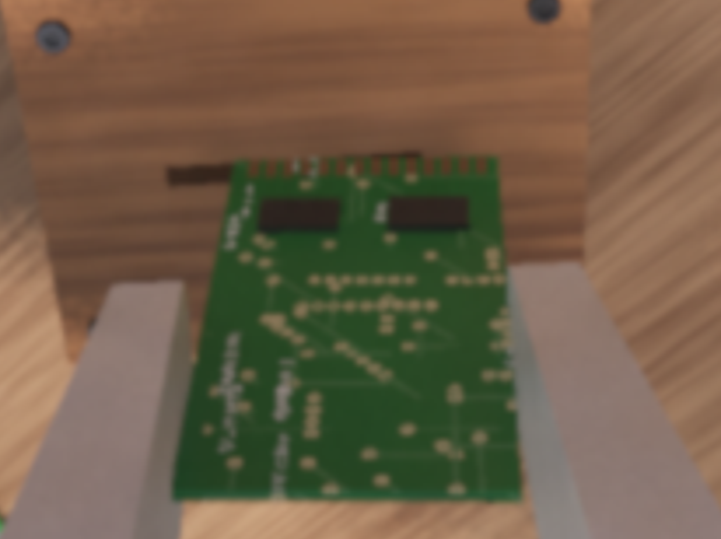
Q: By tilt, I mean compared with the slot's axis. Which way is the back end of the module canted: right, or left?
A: It's canted left.
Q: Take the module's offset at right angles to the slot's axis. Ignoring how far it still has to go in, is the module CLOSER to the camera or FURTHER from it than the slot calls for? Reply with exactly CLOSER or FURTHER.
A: CLOSER
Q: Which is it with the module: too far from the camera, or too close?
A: Too close to the camera, 7.0 mm.
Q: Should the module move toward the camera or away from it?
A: away
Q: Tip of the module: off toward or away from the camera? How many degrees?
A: Toward, 2°
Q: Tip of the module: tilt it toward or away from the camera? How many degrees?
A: Away, 2°
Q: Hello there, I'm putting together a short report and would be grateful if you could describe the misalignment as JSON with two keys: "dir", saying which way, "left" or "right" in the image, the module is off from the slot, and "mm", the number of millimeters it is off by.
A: {"dir": "right", "mm": 8.7}
